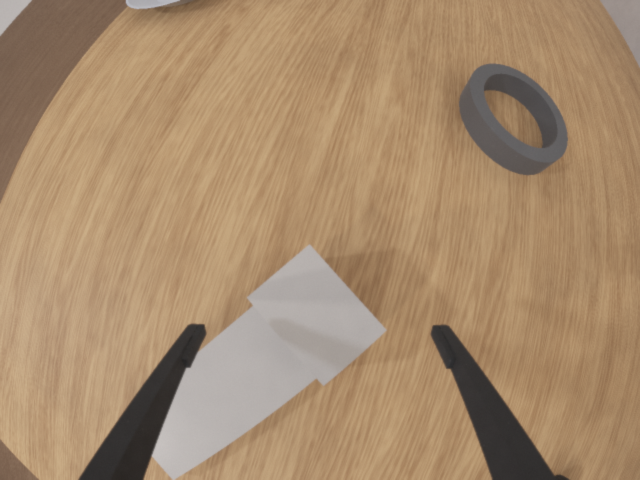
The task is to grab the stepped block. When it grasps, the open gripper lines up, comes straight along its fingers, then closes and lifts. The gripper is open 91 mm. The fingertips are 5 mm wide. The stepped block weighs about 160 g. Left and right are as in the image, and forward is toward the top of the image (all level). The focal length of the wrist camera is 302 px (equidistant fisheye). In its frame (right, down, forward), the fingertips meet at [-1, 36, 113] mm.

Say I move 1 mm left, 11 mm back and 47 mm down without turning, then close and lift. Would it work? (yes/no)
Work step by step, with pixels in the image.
Open fingertips: [234, 344] and [399, 345]
Their height above the table: 18 mm
Way in: clear.
The fingers overlap it by 28 mm from their tips.
They meet a corner or a slope.
That's too steep for friction to hold.
Answer: no
